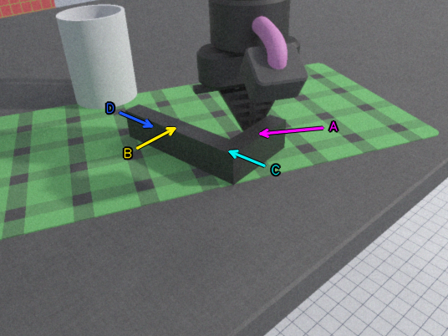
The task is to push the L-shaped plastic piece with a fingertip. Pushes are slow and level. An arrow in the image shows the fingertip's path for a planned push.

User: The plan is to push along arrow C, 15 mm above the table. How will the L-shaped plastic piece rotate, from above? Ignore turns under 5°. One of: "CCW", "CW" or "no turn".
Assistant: no turn
